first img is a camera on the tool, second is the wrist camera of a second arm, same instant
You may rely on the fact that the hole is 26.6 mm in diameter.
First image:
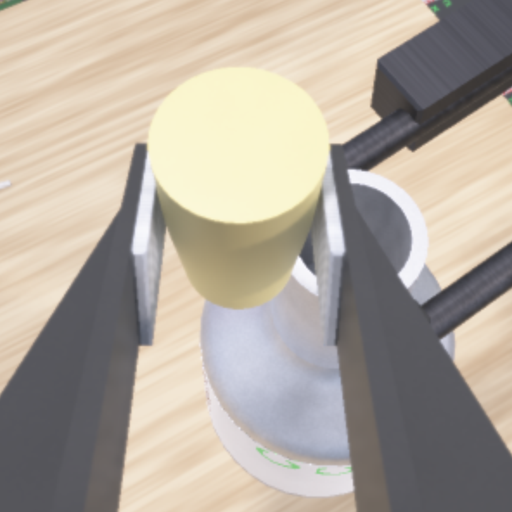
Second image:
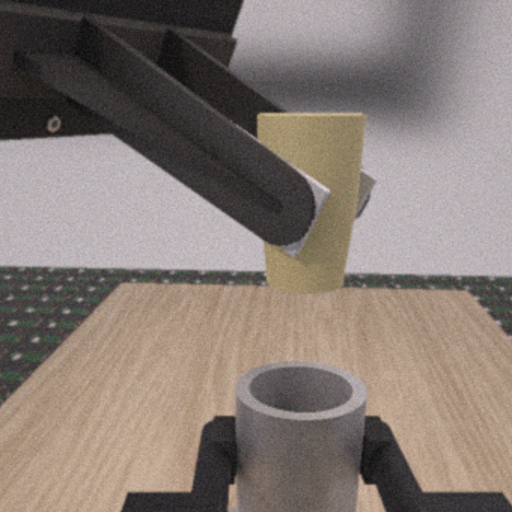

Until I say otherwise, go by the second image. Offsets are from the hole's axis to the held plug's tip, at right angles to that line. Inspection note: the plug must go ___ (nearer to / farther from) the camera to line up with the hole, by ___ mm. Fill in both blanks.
Nearer to, 29 mm
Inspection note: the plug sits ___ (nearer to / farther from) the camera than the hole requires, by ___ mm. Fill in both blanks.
Farther from, 29 mm
